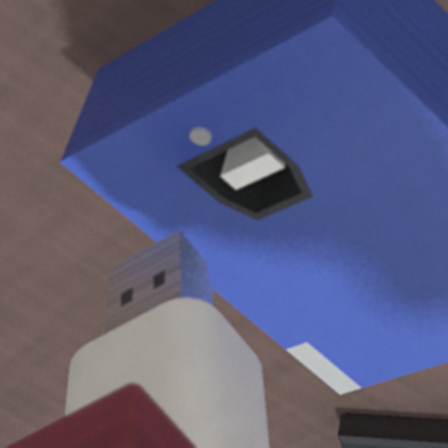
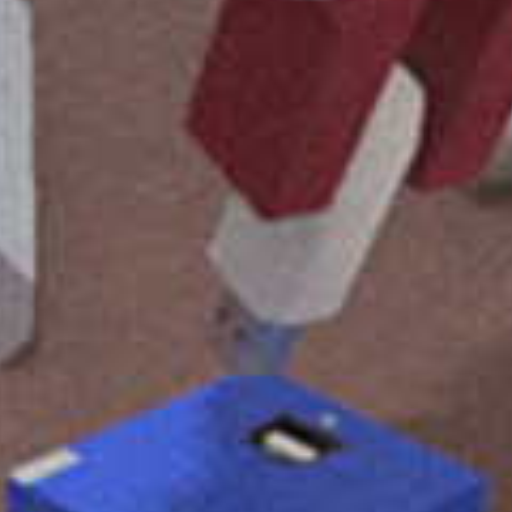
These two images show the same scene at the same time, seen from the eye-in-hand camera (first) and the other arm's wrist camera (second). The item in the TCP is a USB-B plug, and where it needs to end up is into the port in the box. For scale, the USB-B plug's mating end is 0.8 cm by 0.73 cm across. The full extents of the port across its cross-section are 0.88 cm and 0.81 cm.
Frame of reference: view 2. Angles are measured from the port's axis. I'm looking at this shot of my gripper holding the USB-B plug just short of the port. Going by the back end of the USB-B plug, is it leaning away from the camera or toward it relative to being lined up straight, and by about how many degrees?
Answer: Toward the camera, 13°

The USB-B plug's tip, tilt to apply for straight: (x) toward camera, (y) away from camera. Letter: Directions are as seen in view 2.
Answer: x

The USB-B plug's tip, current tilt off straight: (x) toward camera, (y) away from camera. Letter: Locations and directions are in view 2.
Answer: y

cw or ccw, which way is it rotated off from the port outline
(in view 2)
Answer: cw

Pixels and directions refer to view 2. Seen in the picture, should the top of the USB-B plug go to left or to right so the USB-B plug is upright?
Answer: left

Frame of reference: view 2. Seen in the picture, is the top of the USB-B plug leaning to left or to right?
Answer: right

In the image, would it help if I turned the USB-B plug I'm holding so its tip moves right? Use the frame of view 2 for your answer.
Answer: Yes

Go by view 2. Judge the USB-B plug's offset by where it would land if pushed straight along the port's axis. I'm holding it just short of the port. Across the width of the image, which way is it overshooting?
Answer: To the left.

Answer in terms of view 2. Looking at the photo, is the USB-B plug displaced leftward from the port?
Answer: Yes

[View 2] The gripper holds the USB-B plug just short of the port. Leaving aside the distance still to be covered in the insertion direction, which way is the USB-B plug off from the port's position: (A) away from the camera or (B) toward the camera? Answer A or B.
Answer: A

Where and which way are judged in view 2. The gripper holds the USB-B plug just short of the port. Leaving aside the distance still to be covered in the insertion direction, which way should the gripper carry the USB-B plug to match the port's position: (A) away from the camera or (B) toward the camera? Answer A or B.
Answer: B
